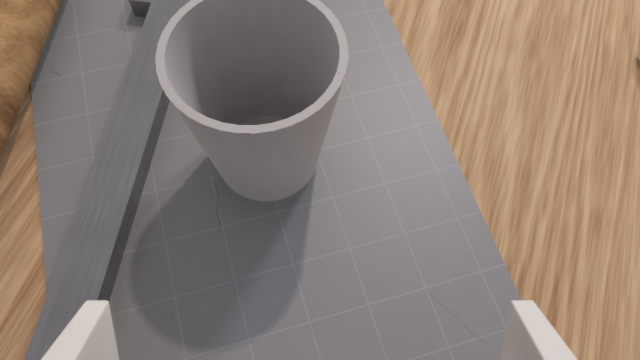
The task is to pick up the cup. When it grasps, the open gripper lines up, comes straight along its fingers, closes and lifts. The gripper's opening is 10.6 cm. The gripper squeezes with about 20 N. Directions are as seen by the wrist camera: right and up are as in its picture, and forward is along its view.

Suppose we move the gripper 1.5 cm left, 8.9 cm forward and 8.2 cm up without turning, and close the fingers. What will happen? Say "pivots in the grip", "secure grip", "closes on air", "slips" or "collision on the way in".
secure grip

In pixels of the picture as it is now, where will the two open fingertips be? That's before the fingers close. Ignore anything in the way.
(158, 89) and (401, 90)

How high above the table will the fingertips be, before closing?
6.1 cm

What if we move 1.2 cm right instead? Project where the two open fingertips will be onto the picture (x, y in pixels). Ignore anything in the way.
(158, 337) and (546, 336)

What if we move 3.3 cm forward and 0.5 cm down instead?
(152, 324) and (471, 324)

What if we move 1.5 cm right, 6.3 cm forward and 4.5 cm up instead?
(214, 173) and (488, 174)

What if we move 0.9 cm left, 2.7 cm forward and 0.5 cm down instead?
(116, 329) and (446, 329)

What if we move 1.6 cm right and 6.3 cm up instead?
(172, 103) and (561, 105)

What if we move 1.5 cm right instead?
(171, 337) and (559, 336)
